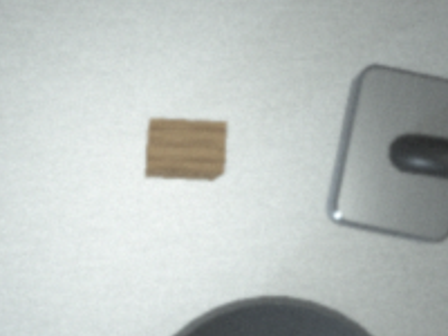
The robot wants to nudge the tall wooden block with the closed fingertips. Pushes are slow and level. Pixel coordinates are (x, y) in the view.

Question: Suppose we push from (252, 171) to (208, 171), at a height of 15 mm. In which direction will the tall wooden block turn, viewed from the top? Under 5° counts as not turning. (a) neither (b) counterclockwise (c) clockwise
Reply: c
